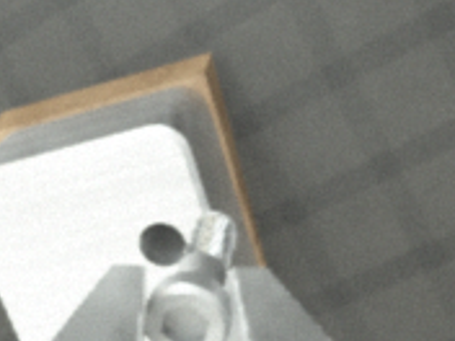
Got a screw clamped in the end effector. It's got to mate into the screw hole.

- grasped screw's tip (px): (214, 232)
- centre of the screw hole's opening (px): (162, 245)
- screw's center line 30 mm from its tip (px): (189, 312)
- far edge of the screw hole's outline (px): (155, 265)
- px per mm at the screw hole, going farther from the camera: 4.7
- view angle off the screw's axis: 24 degrees
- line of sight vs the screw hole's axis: 29 degrees
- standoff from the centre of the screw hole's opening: 7.1 mm
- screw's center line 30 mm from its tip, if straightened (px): (186, 322)
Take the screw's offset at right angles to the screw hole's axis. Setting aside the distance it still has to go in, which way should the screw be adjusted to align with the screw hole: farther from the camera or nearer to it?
Farther
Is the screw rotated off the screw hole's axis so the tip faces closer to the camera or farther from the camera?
farther
